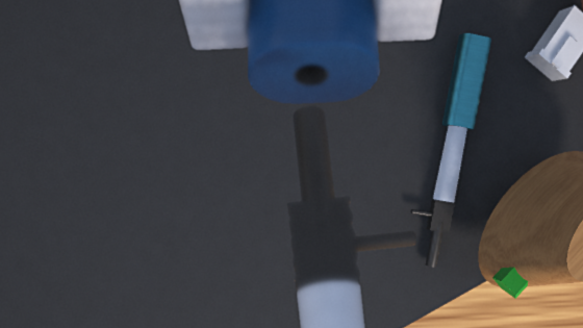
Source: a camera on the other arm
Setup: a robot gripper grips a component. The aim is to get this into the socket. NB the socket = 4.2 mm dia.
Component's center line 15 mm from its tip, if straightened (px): (312, 230)
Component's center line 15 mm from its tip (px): (322, 234)
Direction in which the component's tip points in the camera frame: [-0.09, -0.95, 0.29]
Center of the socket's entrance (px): (311, 75)

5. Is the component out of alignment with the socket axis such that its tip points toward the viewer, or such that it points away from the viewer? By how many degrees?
5° toward
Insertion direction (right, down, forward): [-0.02, -0.93, 0.36]

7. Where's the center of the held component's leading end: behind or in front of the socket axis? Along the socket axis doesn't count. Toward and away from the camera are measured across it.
In front

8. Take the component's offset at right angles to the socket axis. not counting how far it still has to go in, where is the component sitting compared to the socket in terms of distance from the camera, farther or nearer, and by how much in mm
nearer, 4 mm
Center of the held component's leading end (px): (308, 114)
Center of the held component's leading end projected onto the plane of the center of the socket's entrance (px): (306, 52)
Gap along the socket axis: 9 mm
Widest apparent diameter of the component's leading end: 31 px
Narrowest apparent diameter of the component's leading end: 16 px
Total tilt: 6°
